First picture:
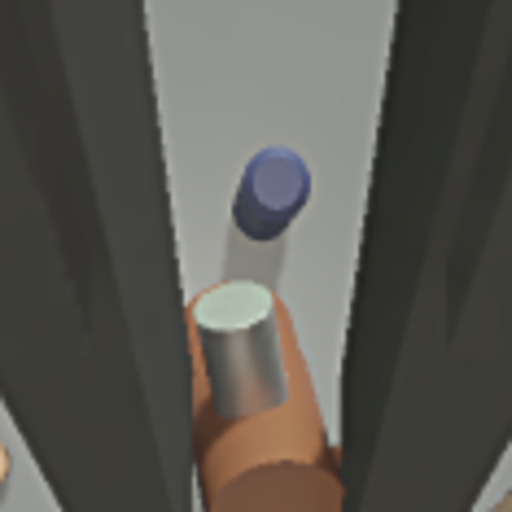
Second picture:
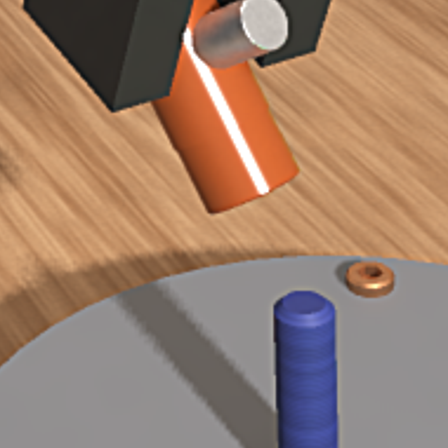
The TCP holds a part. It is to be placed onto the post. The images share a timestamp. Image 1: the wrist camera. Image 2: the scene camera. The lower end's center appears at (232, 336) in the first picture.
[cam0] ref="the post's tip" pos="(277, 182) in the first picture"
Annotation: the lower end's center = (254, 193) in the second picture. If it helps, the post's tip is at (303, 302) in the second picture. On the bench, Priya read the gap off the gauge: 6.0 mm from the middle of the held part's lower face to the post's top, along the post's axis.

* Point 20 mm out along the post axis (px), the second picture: (299, 158)

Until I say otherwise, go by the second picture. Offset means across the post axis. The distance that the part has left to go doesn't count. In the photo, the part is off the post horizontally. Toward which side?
The left side

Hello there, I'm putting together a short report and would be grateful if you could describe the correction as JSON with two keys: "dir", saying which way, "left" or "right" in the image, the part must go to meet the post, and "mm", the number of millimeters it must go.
{"dir": "right", "mm": 5}

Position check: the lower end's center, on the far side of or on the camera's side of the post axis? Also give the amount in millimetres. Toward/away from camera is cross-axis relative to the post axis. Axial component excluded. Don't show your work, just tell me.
Far side, 15 mm

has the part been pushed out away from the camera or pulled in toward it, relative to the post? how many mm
pushed out away from the camera, 15 mm

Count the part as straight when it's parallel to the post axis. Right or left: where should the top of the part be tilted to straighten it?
right

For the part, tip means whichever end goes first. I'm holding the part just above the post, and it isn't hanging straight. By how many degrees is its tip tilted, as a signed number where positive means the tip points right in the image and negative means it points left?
24°
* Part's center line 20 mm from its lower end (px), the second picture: (182, 50)
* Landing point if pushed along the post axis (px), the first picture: (230, 338)

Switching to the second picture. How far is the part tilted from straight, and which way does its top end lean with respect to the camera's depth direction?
24 degrees, top end away from the camera

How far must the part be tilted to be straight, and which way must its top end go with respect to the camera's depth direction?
24 degrees, top end toward the camera
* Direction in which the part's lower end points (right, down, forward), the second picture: [0.43, 0.90, -0.10]
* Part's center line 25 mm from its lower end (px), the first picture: (269, 485)
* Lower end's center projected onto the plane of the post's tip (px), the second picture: (256, 233)

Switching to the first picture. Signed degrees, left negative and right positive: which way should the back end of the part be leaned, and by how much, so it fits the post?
-6°

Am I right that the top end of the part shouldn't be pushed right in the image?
Yes
